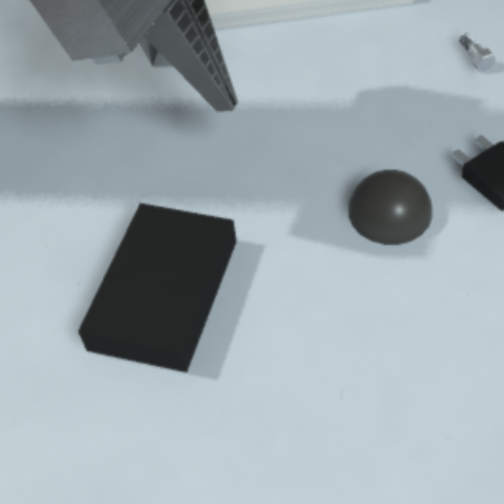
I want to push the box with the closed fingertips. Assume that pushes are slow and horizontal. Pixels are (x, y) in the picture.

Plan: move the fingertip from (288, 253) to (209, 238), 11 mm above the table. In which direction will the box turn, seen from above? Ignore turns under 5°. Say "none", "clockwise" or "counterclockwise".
counterclockwise

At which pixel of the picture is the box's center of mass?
(162, 283)

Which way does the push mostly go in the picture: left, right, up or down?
left
